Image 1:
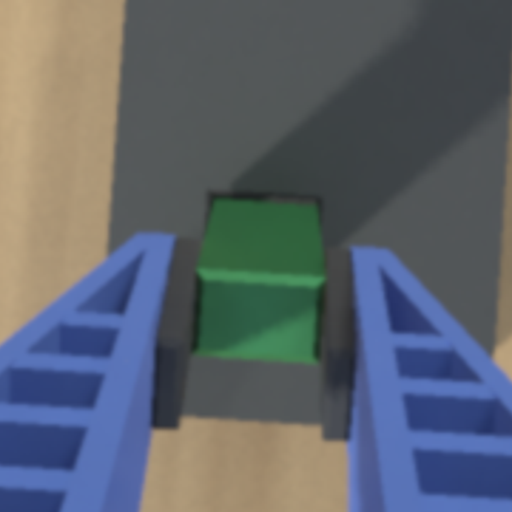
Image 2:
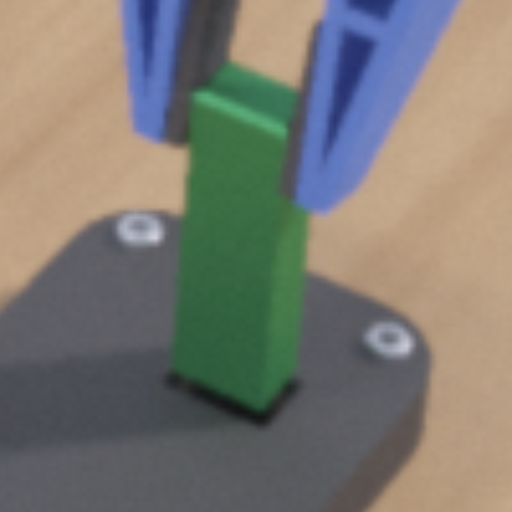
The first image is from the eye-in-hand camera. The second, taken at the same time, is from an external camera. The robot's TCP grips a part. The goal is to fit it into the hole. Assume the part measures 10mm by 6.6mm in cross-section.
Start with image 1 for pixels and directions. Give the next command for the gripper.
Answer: It's lined up and straight, so guide it straight in.
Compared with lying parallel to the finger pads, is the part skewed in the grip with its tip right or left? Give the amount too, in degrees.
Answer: 0°
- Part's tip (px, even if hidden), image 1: [263, 235]
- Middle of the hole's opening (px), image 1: [262, 233]
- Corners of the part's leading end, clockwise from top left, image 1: [221, 204], [309, 210], [306, 265], [217, 259]
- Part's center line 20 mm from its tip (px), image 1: [260, 276]
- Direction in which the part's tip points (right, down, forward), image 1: [0.00, 0.04, 1.00]
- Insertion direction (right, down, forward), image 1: [0.00, 0.04, 1.00]
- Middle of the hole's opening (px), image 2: [233, 383]
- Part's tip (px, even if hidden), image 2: [232, 374]
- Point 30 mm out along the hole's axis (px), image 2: [255, 145]
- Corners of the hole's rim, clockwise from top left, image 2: [204, 340], [299, 384], [262, 426], [166, 382]
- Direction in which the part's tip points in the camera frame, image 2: [0.01, 0.81, 0.59]
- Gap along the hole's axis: 1.1 mm
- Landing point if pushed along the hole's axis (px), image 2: [231, 382]
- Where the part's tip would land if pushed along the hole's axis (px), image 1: [263, 232]
